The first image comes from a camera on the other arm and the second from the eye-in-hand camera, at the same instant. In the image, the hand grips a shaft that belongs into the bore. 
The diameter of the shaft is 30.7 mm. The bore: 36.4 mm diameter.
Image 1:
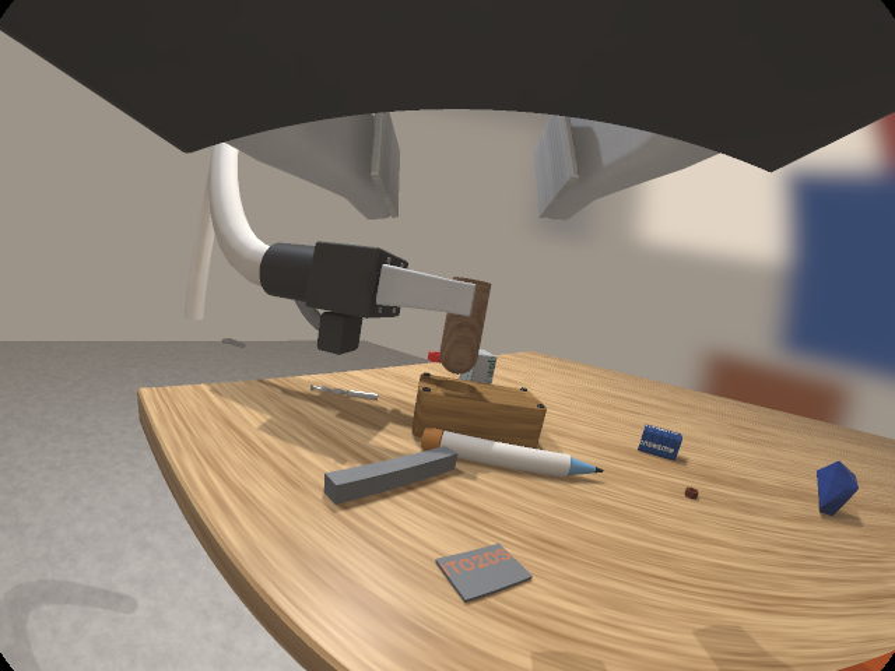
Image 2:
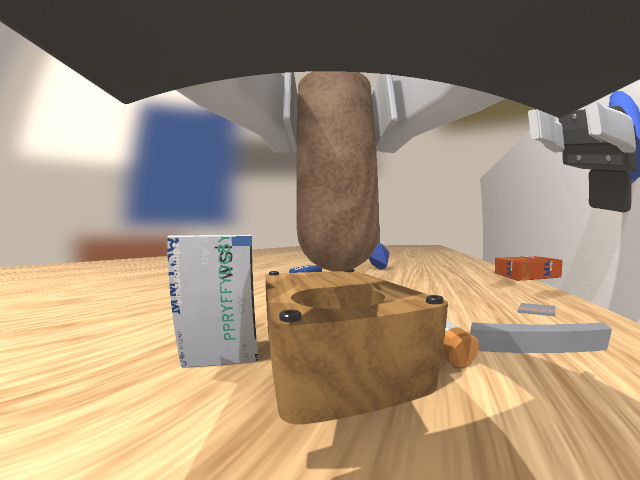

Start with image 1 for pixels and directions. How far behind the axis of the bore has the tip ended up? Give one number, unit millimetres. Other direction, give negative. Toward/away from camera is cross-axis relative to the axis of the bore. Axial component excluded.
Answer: 0.2

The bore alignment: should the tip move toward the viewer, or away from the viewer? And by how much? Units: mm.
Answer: 0.2 mm toward

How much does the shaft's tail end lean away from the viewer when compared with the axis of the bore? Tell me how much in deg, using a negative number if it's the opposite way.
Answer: 0

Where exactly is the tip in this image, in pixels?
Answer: (455, 373)

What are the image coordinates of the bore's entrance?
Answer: (455, 385)

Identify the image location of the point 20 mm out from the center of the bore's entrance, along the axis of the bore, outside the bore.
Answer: (459, 362)

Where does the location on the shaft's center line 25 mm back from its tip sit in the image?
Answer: (460, 342)

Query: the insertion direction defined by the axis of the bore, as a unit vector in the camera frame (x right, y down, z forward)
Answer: [-0.18, 0.98, 0.10]

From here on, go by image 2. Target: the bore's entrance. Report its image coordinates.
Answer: (337, 296)

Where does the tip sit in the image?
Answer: (338, 270)

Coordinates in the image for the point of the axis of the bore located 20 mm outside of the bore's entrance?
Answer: (337, 244)

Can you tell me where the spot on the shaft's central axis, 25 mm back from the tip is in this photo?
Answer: (337, 203)

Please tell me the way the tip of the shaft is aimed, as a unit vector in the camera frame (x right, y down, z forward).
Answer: [0.01, 1.00, 0.01]

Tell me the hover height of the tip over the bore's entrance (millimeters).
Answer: 10.3

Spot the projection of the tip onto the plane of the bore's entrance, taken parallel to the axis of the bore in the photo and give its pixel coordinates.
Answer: (338, 297)

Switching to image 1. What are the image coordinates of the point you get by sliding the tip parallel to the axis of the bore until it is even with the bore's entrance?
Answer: (452, 385)
